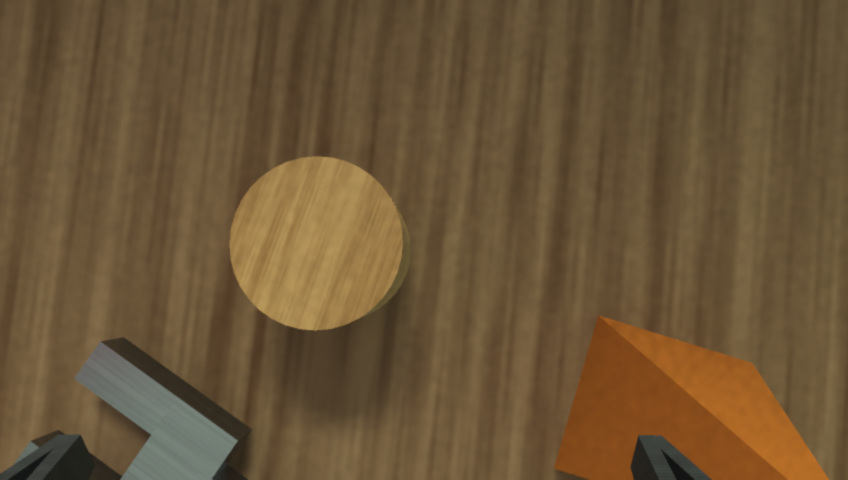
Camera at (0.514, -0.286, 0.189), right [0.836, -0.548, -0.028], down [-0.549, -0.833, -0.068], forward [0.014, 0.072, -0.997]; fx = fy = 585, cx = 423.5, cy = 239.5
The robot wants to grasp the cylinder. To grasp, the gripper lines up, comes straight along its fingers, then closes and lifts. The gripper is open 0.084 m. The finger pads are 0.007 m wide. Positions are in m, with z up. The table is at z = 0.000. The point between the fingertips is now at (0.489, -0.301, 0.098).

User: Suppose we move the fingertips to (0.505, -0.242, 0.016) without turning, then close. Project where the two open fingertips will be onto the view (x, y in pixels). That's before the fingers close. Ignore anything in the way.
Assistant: (194, 173) and (473, 170)

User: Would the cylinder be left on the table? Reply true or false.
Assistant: false
